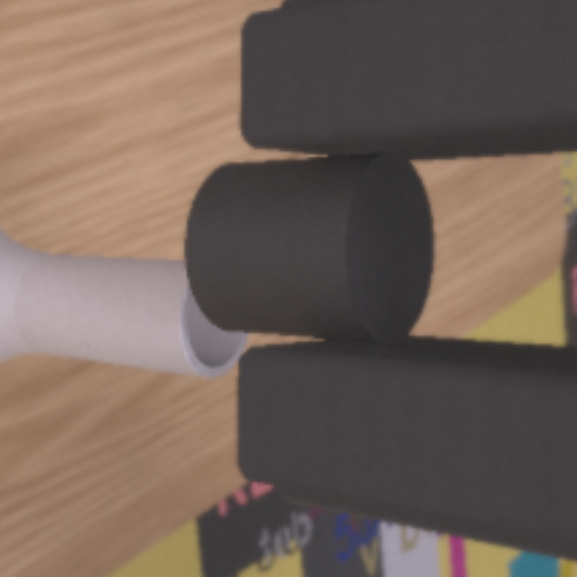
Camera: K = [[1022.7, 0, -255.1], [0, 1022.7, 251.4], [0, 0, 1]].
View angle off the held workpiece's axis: 60 deg
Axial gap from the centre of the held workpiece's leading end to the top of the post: 2.3 mm
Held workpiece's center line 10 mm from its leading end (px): (358, 247)

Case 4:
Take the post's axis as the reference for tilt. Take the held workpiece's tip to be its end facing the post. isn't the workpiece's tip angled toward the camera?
yes

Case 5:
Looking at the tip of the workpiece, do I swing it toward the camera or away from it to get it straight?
Away
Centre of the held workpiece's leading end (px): (231, 247)
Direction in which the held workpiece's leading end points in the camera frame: [-0.57, -0.01, 0.82]
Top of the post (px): (217, 319)
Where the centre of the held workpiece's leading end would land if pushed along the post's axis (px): (206, 246)

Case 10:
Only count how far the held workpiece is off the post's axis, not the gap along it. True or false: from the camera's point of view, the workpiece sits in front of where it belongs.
True

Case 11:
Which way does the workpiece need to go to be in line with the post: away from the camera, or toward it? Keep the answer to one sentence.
It needs to go away from the camera.
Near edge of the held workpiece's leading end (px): (182, 242)
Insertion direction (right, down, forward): [-0.53, -0.03, 0.85]
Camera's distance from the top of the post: 9.7 cm
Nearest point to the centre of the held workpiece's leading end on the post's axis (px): (241, 322)
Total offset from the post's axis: 6.6 mm
